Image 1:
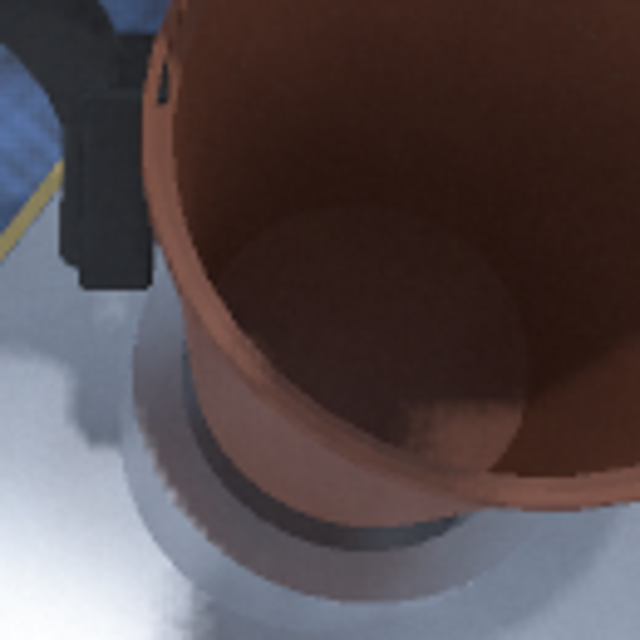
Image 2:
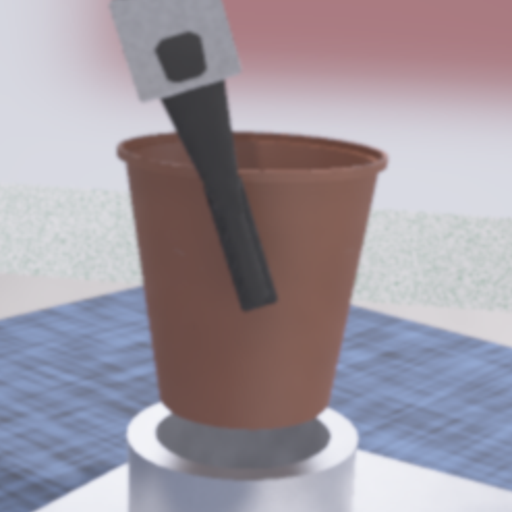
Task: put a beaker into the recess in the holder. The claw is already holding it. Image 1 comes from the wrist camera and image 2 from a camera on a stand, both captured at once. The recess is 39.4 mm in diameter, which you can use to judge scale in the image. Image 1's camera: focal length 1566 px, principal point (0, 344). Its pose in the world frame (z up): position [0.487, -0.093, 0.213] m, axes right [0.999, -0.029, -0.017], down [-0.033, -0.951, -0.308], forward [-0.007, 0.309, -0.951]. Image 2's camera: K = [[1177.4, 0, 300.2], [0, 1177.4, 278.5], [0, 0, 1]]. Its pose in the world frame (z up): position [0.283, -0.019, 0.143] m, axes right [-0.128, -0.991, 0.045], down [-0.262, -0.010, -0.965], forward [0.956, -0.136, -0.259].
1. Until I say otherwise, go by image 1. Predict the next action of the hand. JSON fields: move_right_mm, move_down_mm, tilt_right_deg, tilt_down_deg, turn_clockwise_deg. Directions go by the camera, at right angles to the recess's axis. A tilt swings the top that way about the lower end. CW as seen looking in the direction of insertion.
{"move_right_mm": 0.9, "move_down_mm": 0.0, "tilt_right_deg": 0, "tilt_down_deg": 0, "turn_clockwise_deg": 0}
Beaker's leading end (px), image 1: (362, 357)
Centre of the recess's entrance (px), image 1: (355, 379)
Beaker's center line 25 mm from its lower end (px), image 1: (419, 277)
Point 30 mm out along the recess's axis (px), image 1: (418, 289)
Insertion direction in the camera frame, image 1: [0.02, 0.31, 0.95]
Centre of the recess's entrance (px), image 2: (243, 432)
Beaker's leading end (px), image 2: (244, 397)
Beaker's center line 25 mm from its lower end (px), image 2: (248, 287)
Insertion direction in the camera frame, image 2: [-0.05, 0.96, 0.26]
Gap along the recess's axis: 8.5 mm
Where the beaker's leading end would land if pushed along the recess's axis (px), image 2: (243, 433)
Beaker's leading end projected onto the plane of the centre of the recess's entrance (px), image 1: (347, 380)
